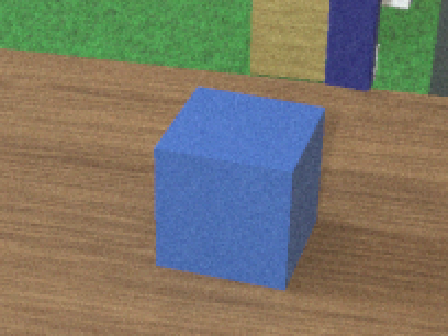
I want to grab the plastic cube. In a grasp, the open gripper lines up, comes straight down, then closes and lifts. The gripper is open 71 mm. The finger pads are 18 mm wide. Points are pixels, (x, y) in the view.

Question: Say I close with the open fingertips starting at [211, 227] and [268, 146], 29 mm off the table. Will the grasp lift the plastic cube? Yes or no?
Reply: Yes
